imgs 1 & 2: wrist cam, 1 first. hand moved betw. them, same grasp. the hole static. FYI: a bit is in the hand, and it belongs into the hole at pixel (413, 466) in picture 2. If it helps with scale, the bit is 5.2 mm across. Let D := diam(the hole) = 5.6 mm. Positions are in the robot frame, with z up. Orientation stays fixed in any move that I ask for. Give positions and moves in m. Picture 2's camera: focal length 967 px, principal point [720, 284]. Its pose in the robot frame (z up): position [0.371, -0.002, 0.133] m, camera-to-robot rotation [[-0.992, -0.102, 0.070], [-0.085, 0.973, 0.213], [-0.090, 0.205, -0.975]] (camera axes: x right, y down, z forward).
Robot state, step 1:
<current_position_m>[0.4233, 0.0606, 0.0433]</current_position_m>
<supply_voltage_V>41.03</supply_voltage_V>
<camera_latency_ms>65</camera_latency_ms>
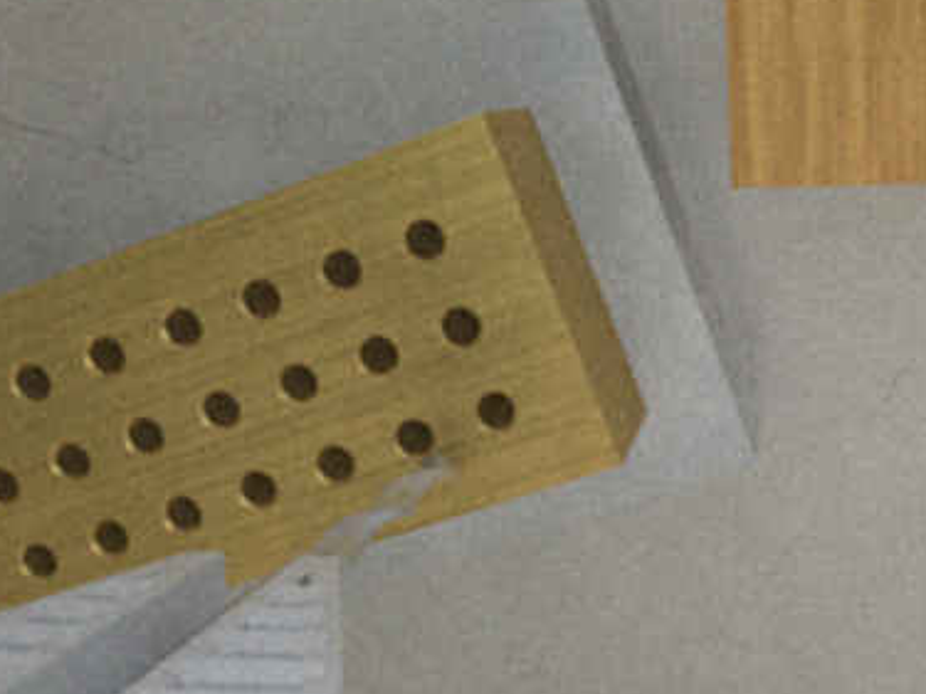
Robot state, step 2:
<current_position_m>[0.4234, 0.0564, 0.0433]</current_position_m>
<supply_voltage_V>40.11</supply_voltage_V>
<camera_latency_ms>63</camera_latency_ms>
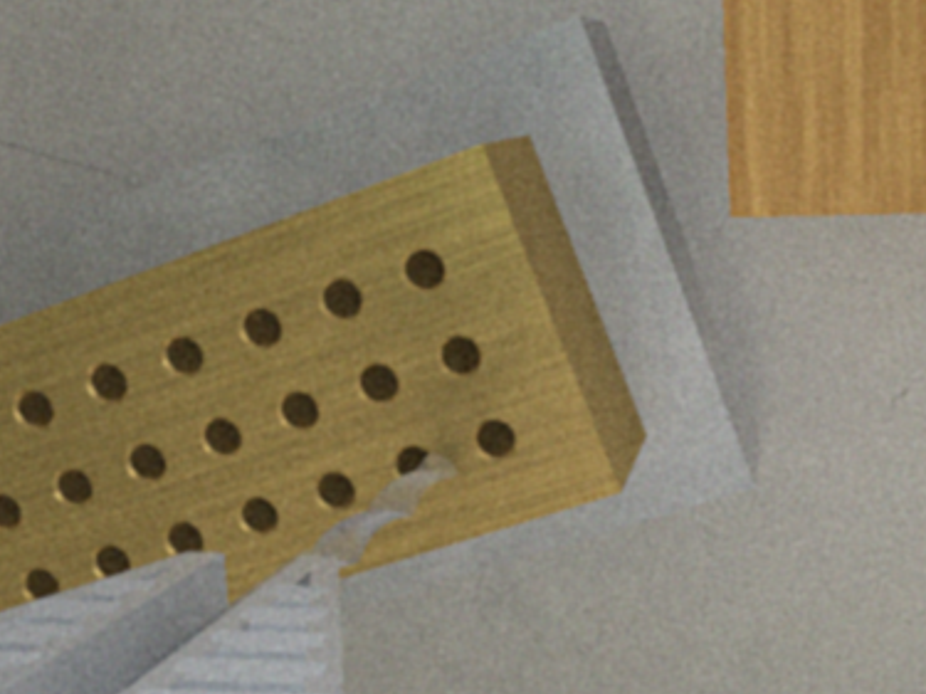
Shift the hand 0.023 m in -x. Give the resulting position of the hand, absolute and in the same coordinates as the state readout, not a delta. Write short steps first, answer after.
Now at [0.4234, 0.0564, 0.0433]
Move by [-0.0230, 0.0000, 0.0000]
x: 0.4234 - 0.0230 = 0.4004
y: 0.0564 + 0.0000 = 0.0564
z: 0.0433 + 0.0000 = 0.0433
So: [0.4004, 0.0564, 0.0433]
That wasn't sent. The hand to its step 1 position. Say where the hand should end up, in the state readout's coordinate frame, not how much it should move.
[0.4233, 0.0606, 0.0433]
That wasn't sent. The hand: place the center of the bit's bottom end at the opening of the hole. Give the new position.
[0.4279, 0.0572, 0.0429]
